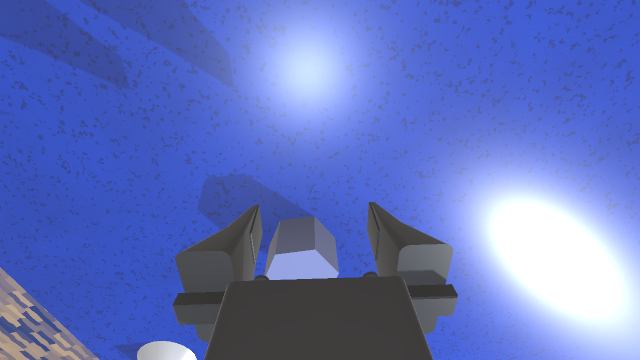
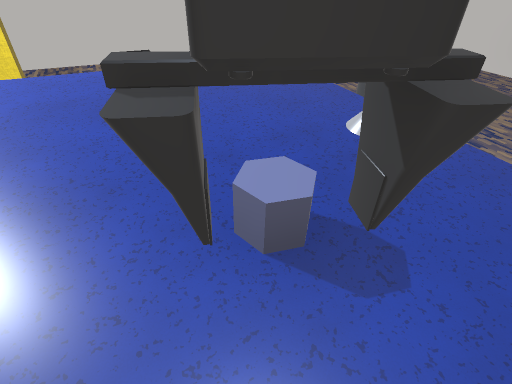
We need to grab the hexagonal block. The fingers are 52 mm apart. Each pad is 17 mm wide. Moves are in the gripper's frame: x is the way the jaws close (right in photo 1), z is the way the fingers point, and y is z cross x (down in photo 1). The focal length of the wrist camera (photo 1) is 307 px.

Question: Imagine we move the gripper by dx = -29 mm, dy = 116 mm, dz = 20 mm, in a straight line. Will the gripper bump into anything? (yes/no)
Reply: no

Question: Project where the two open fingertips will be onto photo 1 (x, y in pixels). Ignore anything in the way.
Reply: [241, 339] and [313, 337]
